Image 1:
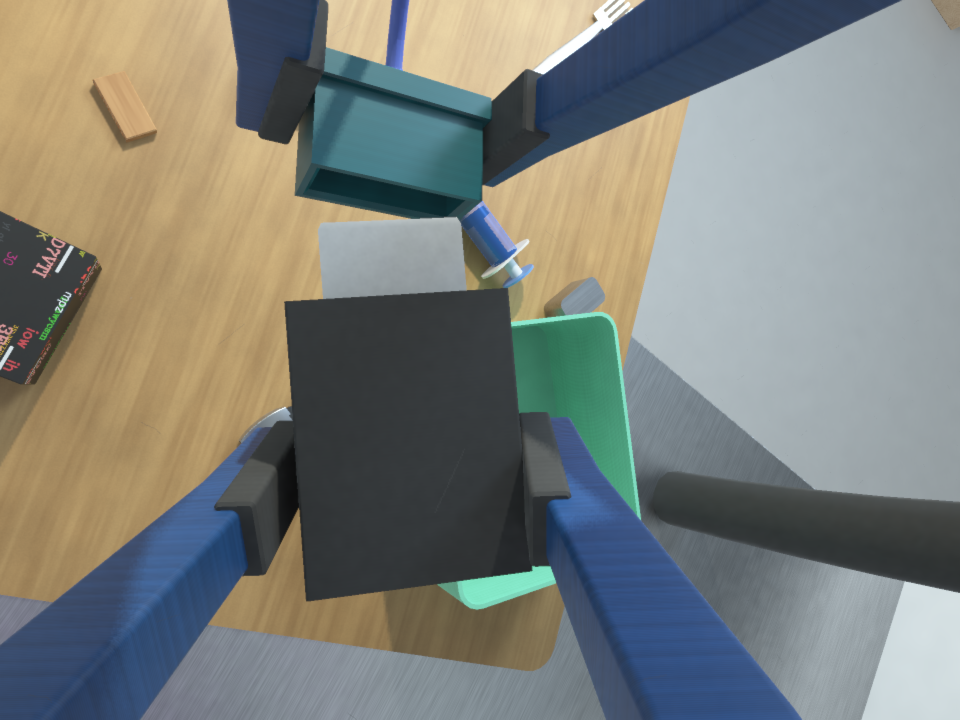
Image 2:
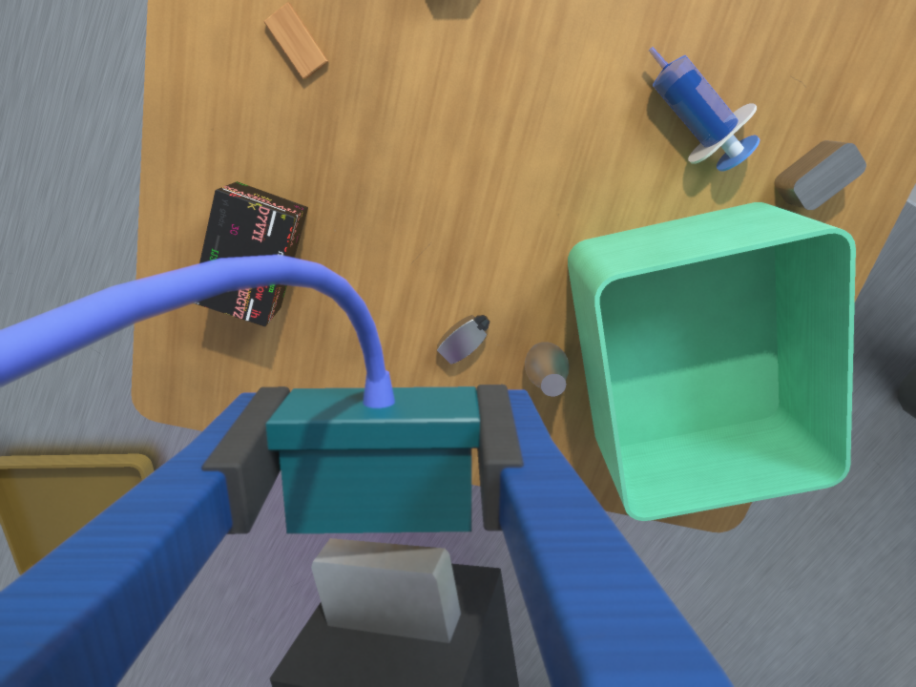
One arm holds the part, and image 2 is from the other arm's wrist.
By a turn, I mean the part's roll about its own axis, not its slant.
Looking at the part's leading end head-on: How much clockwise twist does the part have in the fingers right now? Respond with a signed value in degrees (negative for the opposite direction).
-9

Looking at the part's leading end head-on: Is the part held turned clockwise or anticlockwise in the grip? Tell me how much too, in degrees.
9° anticlockwise

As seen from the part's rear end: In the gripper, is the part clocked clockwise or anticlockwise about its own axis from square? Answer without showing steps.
Clockwise

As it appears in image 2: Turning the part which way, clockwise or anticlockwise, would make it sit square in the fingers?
Clockwise
